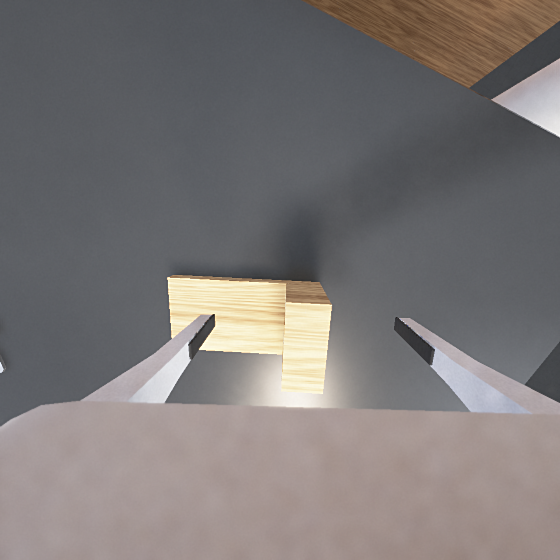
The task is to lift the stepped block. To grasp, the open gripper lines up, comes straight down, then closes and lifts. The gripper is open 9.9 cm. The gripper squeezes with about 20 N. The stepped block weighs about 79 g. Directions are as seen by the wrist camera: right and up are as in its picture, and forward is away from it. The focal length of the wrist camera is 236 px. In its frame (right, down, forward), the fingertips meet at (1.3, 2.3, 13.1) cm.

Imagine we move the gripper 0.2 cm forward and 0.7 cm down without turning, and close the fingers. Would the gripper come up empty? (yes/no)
yes

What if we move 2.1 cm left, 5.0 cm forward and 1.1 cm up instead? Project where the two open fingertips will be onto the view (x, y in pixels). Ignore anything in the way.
(205, 293) and (334, 296)

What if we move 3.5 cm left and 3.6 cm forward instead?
(179, 311) and (319, 313)
